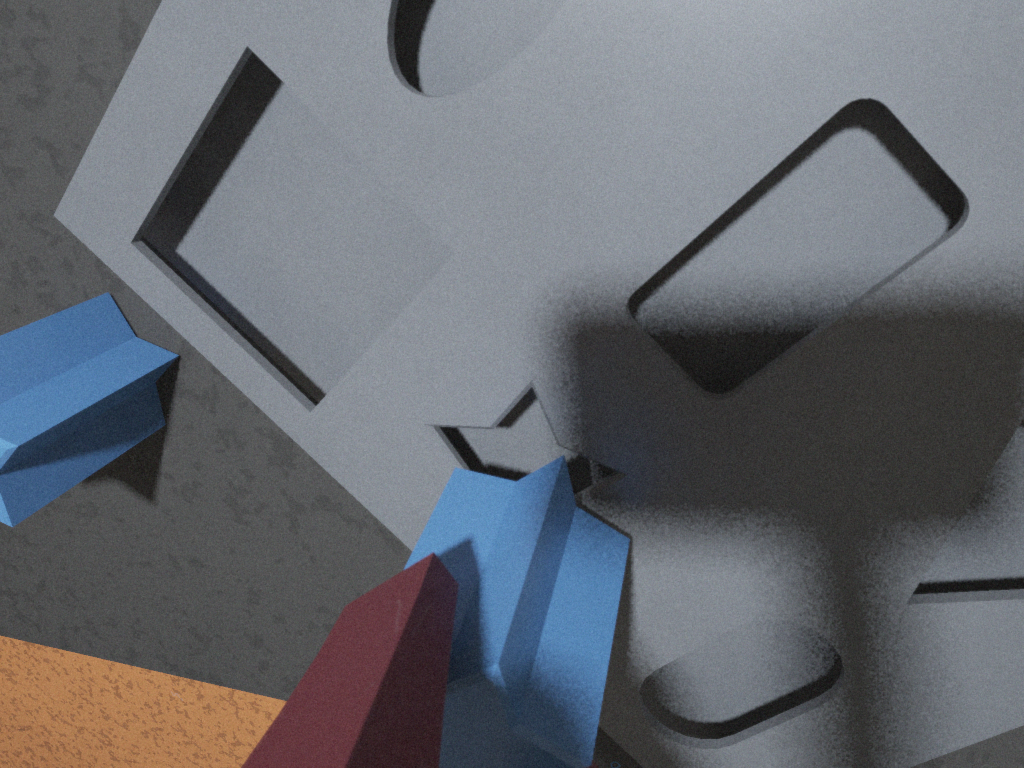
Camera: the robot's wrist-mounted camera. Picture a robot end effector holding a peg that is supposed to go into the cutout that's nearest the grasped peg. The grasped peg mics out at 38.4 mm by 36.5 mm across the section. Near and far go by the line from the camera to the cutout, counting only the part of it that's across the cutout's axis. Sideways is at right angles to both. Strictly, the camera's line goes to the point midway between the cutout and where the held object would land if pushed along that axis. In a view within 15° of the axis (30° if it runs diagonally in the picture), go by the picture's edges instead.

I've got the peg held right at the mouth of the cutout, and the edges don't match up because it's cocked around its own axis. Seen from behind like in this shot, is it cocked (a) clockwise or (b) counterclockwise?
a
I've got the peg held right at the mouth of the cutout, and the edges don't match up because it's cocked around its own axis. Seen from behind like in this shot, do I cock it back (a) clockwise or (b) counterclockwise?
b
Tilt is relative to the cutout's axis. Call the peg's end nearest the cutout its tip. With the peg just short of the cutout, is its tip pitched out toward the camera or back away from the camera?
Out toward the camera
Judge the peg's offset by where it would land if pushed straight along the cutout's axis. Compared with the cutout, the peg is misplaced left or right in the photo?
Right
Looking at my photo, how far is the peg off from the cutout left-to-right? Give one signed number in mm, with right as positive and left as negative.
+6.8 mm
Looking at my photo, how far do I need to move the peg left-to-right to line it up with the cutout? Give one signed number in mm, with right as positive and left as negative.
-6.8 mm
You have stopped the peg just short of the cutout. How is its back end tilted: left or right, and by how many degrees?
Right, 4°
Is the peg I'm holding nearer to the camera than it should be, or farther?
It's farther than it should be.
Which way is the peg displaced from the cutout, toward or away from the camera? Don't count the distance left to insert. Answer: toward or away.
away
